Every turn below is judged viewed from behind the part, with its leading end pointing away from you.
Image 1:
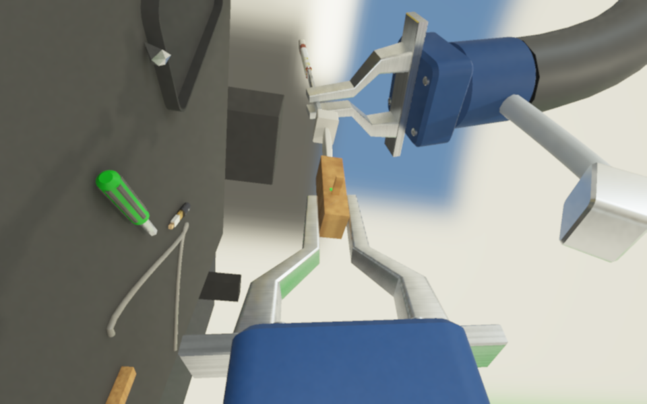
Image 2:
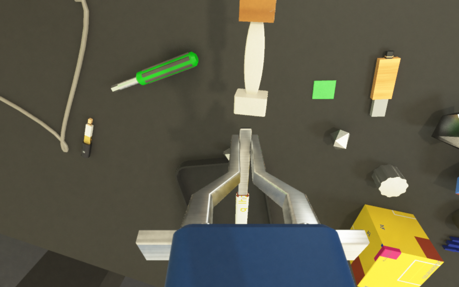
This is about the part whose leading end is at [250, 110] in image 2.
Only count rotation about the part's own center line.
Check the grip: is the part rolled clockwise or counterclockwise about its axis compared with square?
Clockwise
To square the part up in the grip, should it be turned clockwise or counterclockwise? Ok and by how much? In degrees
Counterclockwise, 10°
